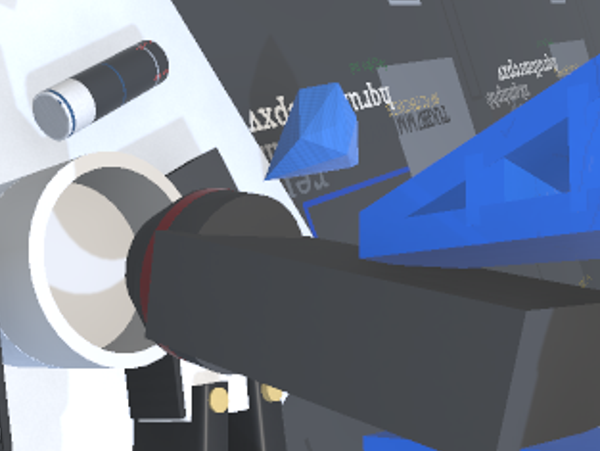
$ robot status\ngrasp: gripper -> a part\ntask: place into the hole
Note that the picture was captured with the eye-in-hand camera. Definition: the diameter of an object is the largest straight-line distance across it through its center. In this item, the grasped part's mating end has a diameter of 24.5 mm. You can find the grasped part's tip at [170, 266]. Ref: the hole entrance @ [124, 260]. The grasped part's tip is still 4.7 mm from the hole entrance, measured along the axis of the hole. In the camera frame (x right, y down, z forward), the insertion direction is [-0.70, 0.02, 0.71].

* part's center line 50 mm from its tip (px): [485, 349]
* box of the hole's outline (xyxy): [43, 166, 192, 353]
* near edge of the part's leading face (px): [125, 272]
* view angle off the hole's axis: 38°
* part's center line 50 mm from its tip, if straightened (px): [498, 220]
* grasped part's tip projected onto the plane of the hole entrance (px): [150, 269]
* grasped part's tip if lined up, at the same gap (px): [144, 257]
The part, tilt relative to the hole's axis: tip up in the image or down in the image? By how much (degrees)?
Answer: up, 15°
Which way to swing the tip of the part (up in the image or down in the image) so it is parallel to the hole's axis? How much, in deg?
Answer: down, 15°
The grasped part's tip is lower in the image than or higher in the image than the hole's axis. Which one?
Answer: lower
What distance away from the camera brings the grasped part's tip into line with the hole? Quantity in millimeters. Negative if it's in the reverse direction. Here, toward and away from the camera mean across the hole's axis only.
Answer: -4.6
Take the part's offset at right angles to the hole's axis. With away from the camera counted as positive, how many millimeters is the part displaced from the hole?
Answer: 4.6 mm
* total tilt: 15°
